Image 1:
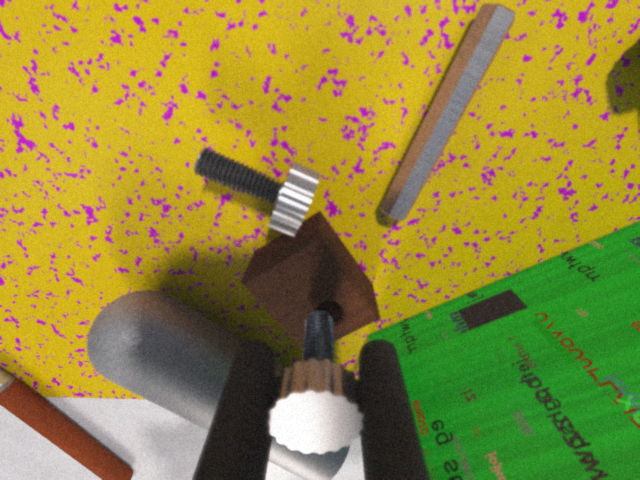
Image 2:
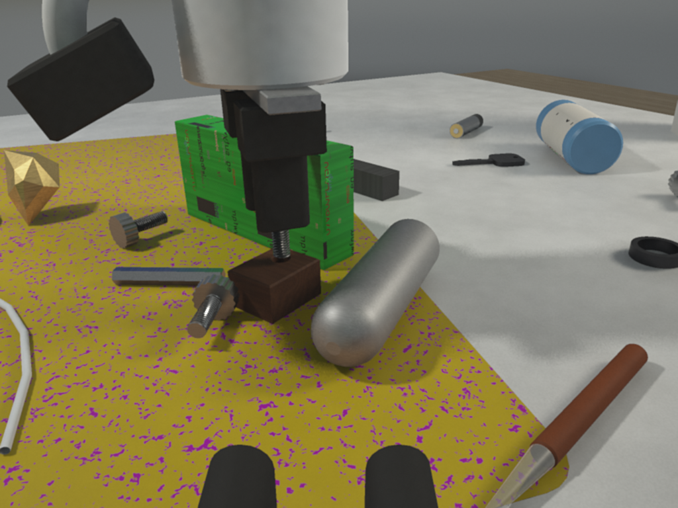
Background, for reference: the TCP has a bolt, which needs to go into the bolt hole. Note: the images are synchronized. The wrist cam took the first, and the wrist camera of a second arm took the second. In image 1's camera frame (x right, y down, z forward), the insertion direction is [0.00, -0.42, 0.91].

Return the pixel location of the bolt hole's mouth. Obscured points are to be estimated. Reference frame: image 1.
x=329, y=313

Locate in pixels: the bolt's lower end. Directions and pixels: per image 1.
x=319, y=320

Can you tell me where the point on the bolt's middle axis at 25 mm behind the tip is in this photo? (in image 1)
x=316, y=401

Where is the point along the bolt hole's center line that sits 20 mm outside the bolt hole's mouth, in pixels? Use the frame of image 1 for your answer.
x=330, y=370

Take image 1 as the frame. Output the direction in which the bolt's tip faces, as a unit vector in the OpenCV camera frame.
[0.00, -0.42, 0.91]

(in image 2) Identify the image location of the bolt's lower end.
x=281, y=255

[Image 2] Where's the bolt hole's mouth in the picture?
x=280, y=258

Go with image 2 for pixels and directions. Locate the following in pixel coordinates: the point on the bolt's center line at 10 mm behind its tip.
x=280, y=235

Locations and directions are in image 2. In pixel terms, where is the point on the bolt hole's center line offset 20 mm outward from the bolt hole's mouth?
x=277, y=218

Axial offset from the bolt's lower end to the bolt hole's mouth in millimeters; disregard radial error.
3.0 mm

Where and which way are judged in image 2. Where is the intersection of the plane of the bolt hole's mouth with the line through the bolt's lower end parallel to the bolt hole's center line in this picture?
x=282, y=260

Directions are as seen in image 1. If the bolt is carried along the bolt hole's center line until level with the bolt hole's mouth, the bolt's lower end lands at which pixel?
x=319, y=313

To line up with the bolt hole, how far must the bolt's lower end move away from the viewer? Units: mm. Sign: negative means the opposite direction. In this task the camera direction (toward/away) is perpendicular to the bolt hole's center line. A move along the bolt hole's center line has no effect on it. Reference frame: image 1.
-0.1
